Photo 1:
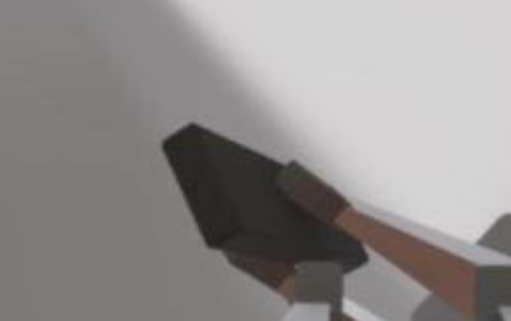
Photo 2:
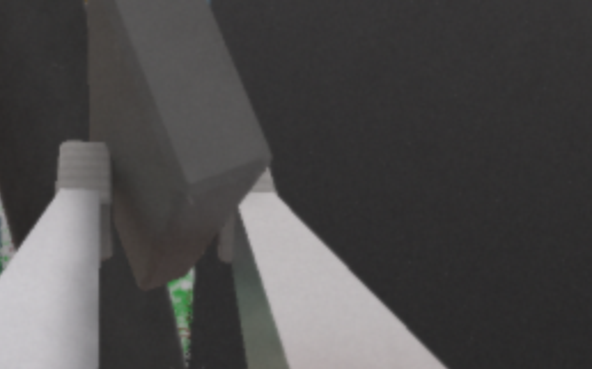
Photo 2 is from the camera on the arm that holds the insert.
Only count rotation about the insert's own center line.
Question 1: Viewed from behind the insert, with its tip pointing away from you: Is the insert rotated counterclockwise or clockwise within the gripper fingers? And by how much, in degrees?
counterclockwise, 21°
